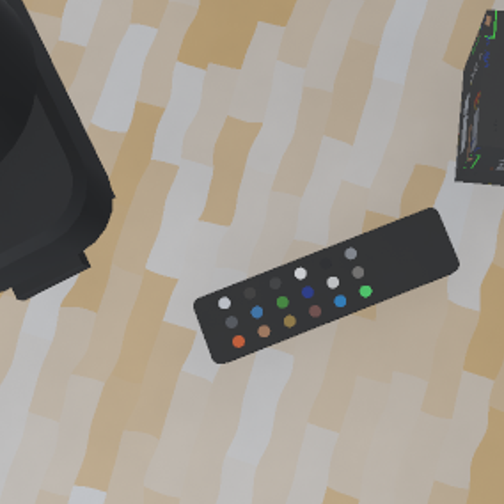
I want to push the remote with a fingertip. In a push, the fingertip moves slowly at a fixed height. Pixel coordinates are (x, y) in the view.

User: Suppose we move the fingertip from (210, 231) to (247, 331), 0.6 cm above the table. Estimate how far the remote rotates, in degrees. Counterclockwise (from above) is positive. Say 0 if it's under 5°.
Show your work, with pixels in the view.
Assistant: In the view, it goes mostly down.
The center of mass is at (327, 285).
The push's line passes left of the center of mass.
Pushing down, left of the center of mass, turns it counterclockwise.
Answer: 19
